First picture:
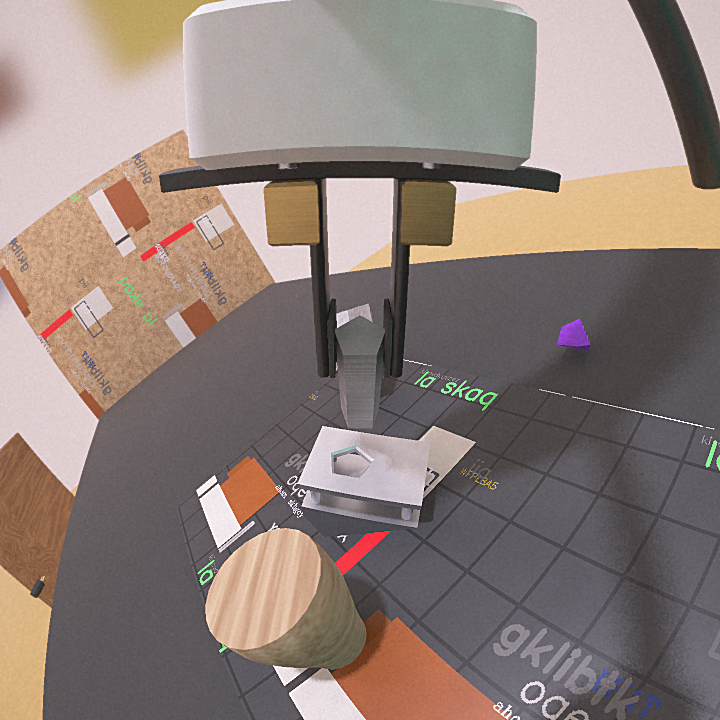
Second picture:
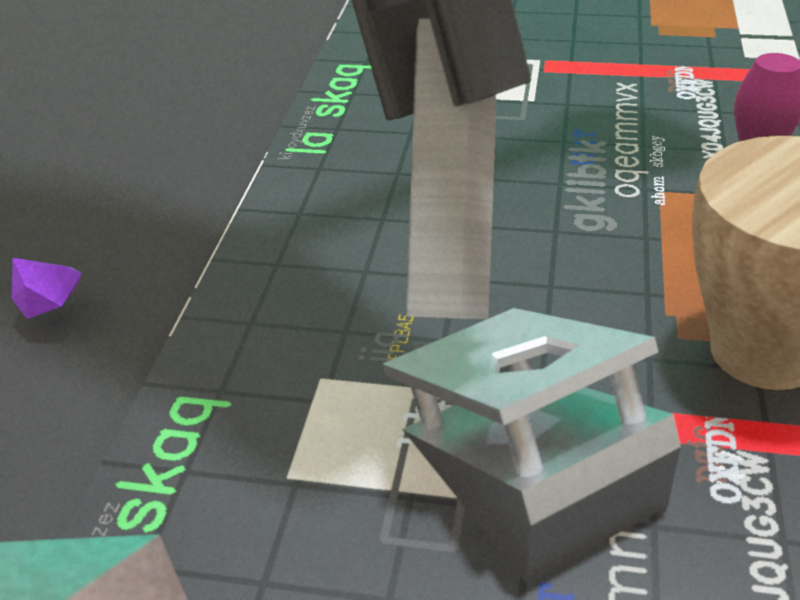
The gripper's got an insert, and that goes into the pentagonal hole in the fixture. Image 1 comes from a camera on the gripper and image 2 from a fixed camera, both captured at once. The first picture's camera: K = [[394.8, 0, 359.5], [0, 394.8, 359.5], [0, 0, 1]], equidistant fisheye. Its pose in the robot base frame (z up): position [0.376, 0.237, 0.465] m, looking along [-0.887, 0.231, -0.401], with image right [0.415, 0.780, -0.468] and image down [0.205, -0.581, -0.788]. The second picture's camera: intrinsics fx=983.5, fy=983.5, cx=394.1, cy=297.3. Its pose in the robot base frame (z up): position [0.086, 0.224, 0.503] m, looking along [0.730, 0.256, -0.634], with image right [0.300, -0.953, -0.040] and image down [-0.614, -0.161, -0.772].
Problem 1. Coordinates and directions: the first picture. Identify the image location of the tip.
[360, 413]
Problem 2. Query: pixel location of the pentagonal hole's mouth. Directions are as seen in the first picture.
[350, 461]
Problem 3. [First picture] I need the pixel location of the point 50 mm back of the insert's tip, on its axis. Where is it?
[360, 348]
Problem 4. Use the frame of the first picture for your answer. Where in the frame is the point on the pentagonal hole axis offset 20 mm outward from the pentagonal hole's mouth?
[349, 428]
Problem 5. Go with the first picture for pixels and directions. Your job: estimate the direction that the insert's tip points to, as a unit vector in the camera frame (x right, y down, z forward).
[0.00, 0.55, 0.83]
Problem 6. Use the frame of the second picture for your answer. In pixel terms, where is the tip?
[443, 316]
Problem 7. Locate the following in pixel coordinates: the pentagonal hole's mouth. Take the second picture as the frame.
[529, 355]
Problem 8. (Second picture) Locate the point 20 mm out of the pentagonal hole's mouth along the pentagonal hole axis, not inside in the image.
[505, 263]
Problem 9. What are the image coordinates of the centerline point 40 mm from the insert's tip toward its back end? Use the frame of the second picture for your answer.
[451, 113]
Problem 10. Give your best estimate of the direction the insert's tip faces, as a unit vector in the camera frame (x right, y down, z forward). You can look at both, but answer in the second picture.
[-0.04, 1.00, 0.00]
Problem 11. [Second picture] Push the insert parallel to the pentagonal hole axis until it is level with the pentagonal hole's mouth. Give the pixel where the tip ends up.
[462, 384]
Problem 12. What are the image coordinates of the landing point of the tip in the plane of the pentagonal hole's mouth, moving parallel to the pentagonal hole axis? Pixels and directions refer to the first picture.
[360, 436]
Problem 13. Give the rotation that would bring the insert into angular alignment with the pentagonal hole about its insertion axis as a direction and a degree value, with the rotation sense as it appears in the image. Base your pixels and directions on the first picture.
clockwise 13 deg
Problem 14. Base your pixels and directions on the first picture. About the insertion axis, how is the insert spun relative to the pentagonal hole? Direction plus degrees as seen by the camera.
CCW 13°
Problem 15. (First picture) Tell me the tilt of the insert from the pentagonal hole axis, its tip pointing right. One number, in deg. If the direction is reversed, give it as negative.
0
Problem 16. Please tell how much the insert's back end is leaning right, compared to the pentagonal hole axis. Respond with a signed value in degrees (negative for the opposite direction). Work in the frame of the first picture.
0
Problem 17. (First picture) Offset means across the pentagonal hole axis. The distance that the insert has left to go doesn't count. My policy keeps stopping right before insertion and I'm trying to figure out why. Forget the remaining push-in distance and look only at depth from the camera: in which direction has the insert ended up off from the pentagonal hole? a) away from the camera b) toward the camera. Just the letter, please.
a
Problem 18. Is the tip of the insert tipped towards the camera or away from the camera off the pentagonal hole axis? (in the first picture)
Away
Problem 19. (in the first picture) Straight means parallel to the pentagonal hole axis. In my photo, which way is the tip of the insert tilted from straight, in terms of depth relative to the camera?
Away from the camera
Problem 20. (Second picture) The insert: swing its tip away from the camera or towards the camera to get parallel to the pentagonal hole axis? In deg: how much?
Away, 15 degrees
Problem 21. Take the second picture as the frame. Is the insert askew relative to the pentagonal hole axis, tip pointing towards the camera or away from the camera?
Towards
